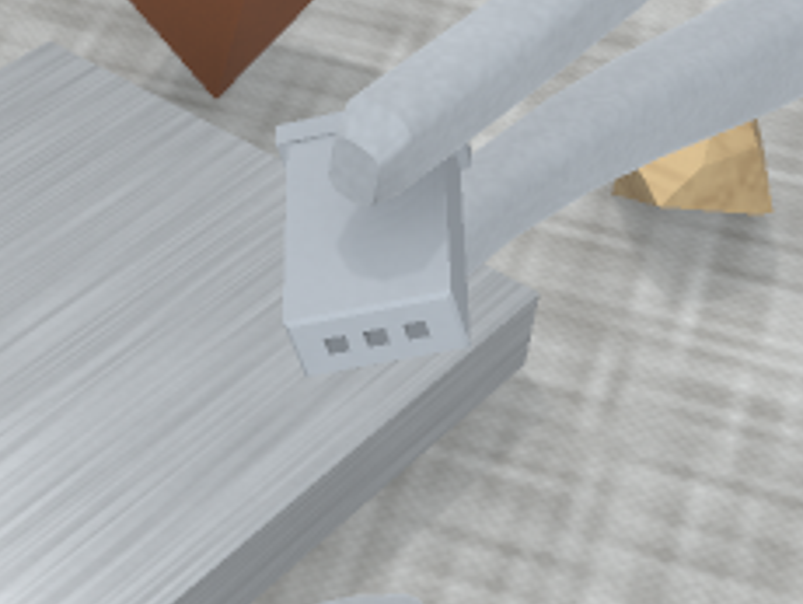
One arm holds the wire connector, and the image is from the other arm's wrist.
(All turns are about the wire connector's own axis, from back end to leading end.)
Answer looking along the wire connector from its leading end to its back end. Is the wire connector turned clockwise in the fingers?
no
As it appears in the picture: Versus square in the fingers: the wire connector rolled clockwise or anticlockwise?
anticlockwise
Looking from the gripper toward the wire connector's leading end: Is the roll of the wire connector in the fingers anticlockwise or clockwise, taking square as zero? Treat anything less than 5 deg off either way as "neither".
clockwise
